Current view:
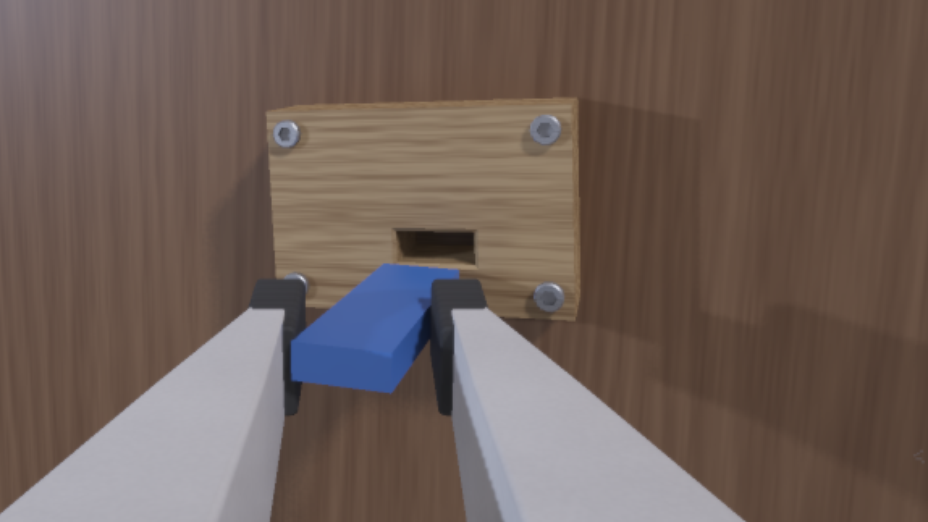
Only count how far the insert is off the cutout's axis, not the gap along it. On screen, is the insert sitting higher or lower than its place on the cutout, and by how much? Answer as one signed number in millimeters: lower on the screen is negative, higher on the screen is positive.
-7.4 mm
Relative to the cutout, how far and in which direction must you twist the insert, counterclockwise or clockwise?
Twist it 3° counterclockwise.
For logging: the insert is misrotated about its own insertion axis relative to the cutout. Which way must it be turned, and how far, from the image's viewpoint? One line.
counterclockwise 3 degrees
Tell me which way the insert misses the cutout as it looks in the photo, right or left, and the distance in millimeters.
Left, 2.6 millimeters
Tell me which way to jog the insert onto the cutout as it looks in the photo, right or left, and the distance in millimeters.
Right, 2.6 millimeters
